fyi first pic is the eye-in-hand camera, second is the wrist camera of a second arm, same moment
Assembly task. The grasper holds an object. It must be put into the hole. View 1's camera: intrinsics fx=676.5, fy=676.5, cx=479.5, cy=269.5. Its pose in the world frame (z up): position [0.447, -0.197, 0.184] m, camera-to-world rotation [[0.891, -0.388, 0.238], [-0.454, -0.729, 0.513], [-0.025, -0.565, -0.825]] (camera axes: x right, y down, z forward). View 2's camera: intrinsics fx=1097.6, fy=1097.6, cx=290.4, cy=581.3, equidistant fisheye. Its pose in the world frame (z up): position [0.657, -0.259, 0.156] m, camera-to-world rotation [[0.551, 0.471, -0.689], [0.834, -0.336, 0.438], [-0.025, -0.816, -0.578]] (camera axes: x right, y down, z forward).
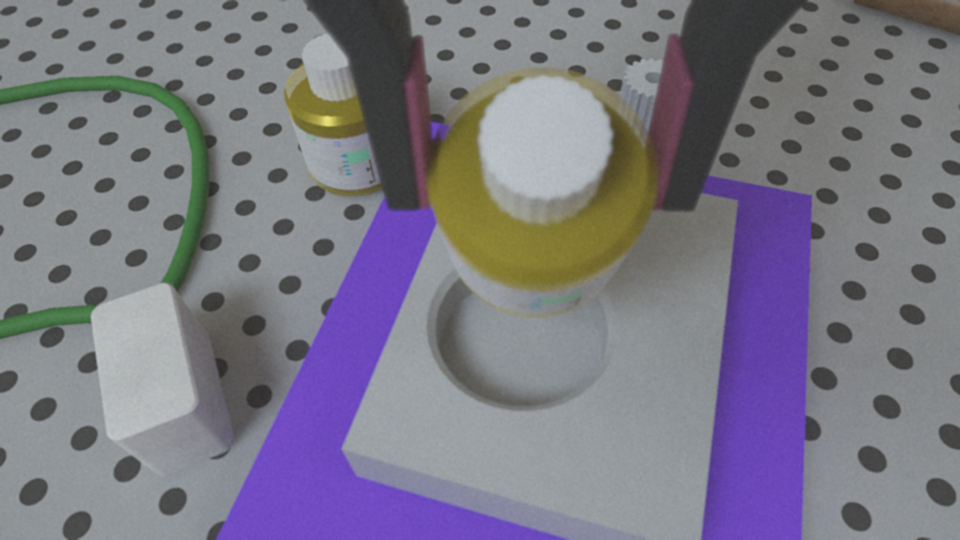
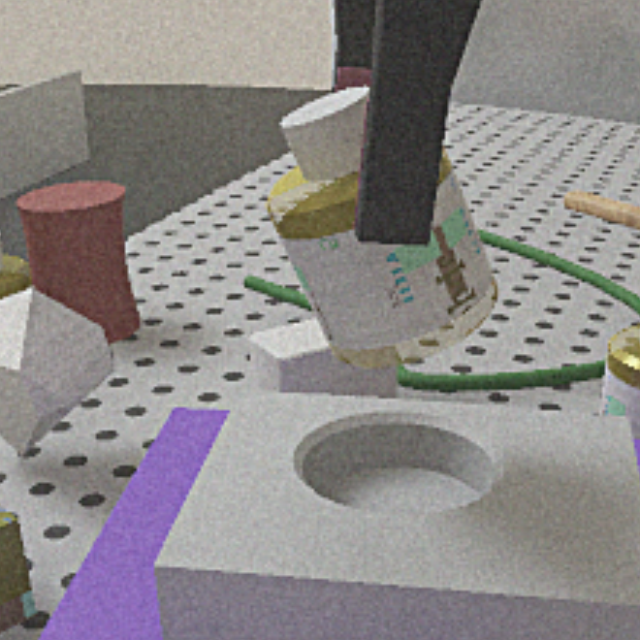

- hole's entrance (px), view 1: [521, 321]
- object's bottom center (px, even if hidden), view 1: [534, 232]
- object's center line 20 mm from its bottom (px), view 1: [538, 203]
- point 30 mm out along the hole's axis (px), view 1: [524, 250]
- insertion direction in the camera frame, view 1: [0.03, 0.56, 0.82]
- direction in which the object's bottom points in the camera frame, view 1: [0.05, 0.22, 0.98]
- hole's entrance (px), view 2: [398, 458]
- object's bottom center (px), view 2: [417, 325]
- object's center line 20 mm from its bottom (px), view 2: [382, 240]
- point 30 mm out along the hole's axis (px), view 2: [402, 333]
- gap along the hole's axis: 32.5 mm
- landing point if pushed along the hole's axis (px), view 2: [412, 462]
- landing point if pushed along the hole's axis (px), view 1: [529, 312]

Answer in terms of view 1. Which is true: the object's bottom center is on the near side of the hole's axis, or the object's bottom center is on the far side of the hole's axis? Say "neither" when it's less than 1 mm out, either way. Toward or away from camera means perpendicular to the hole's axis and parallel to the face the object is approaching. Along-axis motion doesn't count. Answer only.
far side

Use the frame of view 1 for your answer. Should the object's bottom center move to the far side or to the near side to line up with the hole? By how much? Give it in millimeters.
near side, 2.9 mm

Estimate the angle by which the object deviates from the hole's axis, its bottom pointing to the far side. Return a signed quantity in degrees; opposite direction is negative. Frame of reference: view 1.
+22

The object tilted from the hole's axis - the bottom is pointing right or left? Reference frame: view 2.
right
